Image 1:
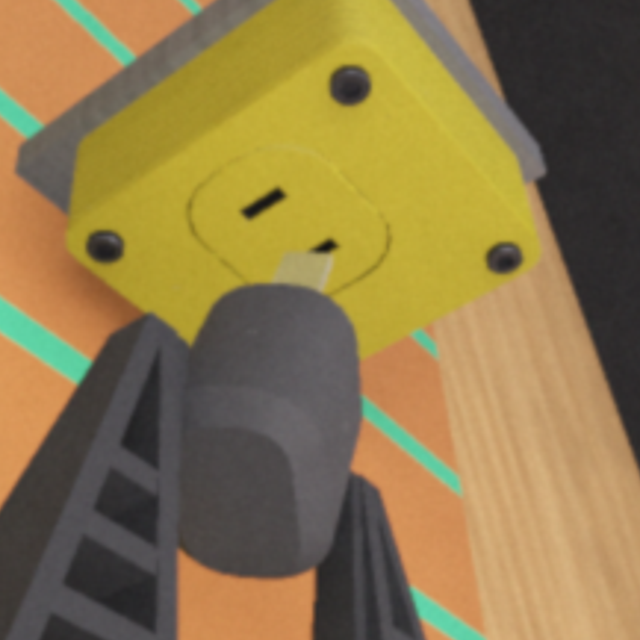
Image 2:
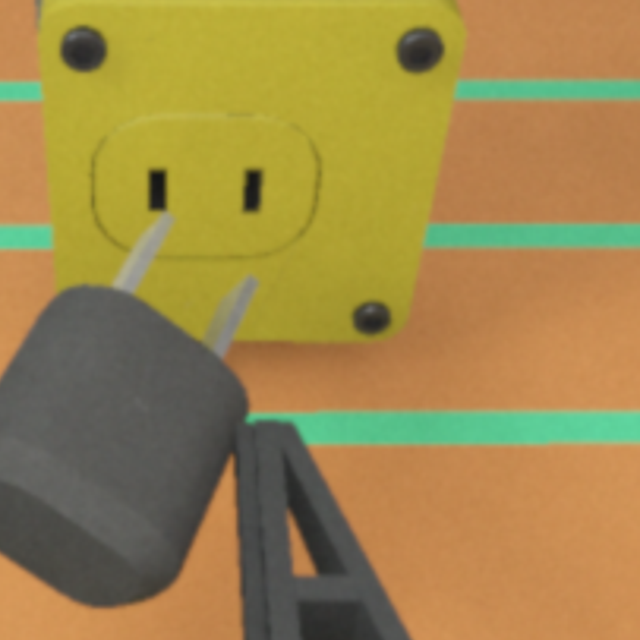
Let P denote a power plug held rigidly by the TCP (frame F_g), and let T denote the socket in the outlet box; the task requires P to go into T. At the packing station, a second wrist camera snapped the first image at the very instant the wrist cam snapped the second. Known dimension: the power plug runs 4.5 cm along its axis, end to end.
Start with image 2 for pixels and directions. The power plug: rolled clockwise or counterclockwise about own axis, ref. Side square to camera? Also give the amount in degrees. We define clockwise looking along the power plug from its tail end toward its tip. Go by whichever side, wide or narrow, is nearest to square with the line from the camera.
Clockwise, 13°
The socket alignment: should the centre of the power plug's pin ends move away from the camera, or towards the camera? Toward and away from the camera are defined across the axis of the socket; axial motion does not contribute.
Away
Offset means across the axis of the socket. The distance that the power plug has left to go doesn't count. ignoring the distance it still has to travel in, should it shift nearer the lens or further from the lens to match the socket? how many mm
further from the lens, 4.1 mm
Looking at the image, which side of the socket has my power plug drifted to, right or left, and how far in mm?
Left, 1.0 mm
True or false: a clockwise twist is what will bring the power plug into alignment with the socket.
False
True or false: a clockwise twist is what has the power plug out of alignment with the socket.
True
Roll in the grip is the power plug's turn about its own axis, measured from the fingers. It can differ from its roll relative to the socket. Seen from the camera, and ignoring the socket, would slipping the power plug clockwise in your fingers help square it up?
No
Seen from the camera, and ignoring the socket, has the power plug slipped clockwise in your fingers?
Yes
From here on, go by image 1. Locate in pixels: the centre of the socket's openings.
(290, 229)
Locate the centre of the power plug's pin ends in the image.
(313, 298)
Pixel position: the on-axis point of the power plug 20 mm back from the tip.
(283, 376)
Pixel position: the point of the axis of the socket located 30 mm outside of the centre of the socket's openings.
(299, 381)
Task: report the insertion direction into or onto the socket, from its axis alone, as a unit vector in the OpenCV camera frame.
[-0.05, -0.74, 0.67]
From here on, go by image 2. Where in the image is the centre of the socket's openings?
(205, 190)
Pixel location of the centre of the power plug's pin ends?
(199, 258)
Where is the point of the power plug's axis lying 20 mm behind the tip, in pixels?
(140, 371)
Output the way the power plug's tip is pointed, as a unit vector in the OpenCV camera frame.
[0.36, -0.69, 0.62]
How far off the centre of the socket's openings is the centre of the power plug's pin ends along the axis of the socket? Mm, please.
18.1 mm
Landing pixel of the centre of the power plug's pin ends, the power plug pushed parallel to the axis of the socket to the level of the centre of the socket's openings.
(196, 166)
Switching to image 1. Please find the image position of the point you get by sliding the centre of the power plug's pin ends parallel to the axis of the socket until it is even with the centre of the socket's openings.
(306, 211)
